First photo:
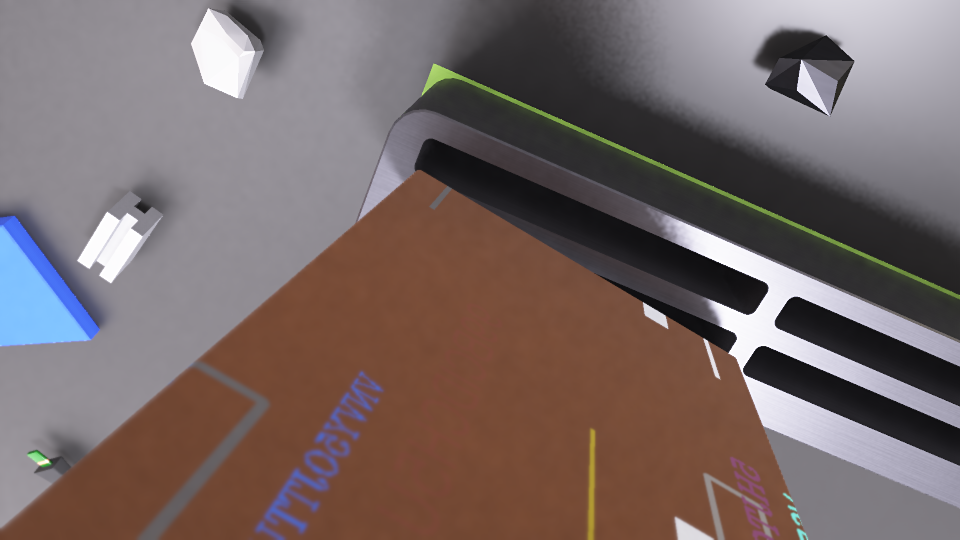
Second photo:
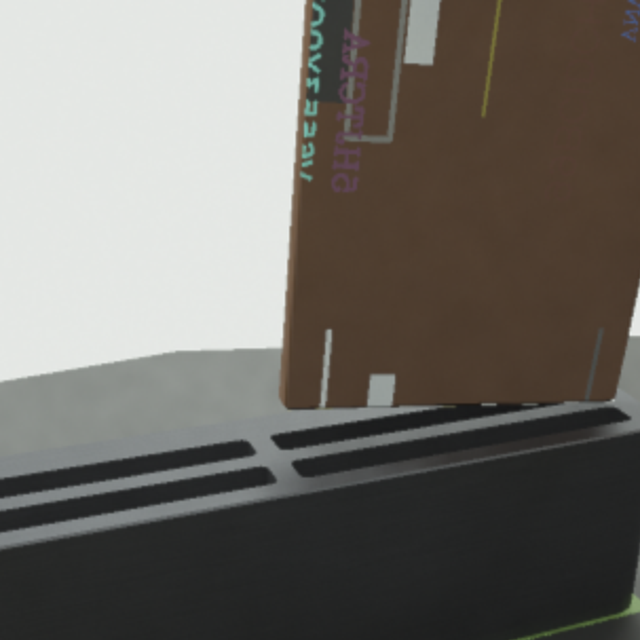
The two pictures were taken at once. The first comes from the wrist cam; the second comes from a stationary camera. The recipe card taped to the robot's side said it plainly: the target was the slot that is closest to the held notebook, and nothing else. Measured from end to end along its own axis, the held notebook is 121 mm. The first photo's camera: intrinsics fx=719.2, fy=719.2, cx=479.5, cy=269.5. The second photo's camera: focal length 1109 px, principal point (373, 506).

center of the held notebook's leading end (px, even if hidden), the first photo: (571, 275)
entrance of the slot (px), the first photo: (566, 281)
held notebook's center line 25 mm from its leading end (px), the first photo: (566, 320)
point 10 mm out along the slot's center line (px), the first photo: (568, 299)
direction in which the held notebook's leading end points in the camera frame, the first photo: [0.16, -0.33, 0.93]
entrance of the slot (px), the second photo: (442, 415)
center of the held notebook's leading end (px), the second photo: (452, 401)
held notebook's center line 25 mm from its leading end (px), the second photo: (468, 298)
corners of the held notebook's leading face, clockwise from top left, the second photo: (280, 401), (602, 394), (612, 401), (285, 410)
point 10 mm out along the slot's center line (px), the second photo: (444, 376)
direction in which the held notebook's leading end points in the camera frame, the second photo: [-0.10, 0.88, 0.47]
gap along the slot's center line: 5.0 mm
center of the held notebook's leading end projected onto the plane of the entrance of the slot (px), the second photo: (451, 421)
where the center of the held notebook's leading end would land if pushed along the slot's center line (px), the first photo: (570, 267)
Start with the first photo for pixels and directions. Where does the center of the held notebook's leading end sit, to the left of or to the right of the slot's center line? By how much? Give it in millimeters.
1.1 mm right
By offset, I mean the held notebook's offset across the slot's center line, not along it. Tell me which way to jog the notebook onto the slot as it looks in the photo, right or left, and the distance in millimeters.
Left, 1.1 millimeters
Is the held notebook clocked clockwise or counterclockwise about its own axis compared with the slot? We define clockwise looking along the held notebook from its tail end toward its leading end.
clockwise
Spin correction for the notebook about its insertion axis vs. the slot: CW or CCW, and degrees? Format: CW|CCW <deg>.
CCW 6
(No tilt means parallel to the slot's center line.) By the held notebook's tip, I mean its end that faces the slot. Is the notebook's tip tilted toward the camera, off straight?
No.
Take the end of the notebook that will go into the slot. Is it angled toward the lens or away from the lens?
Away from the lens
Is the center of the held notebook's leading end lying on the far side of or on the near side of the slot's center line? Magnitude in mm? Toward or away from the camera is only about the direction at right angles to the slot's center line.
3.4 mm to the near side
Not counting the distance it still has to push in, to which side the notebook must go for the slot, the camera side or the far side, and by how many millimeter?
To the far side, 3.4 mm.
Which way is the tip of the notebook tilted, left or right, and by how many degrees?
Right, 4 degrees
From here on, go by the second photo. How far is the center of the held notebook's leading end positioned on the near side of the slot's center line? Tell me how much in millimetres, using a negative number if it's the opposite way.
2.8
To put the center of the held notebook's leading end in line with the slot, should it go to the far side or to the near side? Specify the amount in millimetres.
2.8 mm to the far side
